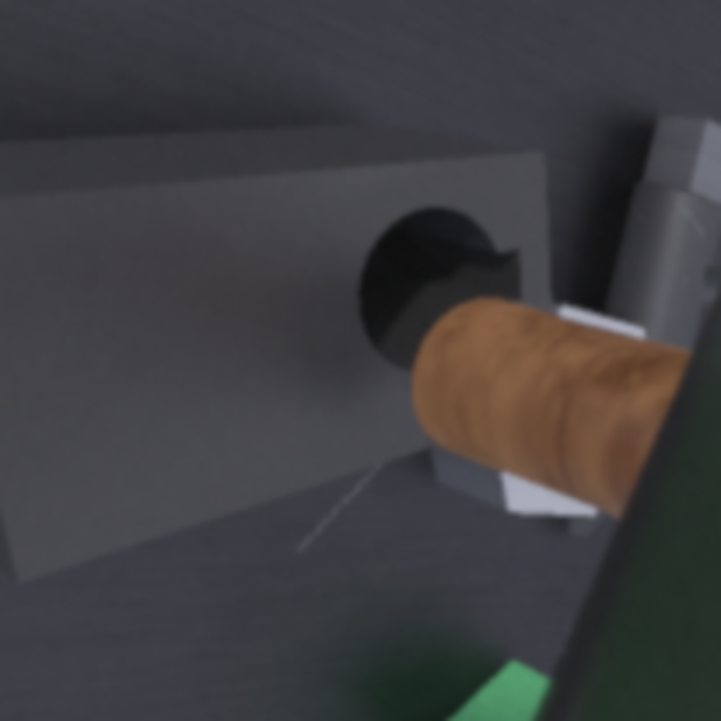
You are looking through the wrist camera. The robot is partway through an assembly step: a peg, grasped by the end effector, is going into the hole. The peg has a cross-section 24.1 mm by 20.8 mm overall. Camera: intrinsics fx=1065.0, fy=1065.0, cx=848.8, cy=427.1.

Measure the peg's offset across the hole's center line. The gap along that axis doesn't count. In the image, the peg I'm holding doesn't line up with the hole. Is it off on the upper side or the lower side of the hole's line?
lower
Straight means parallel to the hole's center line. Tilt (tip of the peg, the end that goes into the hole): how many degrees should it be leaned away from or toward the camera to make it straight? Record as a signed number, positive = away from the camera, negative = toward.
-2°
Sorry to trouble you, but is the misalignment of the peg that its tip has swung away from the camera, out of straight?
Yes
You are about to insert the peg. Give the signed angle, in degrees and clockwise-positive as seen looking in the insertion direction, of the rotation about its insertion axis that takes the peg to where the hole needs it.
+3°
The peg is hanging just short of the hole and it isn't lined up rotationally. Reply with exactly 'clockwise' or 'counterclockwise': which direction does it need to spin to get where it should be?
clockwise
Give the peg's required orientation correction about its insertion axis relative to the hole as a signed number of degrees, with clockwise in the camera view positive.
3°
